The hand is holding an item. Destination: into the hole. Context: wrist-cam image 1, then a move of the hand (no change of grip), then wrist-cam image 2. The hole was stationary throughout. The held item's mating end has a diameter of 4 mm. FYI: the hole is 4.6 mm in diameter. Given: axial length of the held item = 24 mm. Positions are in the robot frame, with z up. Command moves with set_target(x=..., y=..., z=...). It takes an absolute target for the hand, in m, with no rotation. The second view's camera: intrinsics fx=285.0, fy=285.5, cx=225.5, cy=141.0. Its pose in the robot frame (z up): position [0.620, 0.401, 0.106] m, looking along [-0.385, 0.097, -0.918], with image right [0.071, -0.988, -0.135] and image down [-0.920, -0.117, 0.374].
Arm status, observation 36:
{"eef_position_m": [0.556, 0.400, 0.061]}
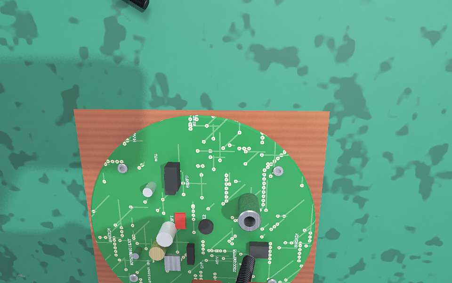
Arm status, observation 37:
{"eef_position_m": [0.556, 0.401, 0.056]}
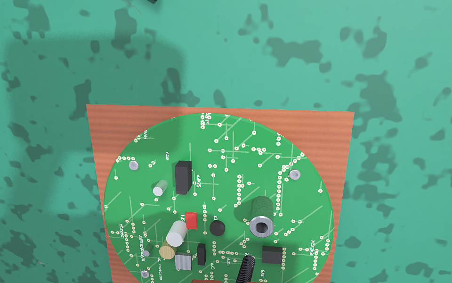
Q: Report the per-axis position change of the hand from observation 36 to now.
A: [0.000, 0.001, -0.005]

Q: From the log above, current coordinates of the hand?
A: [0.556, 0.401, 0.056]
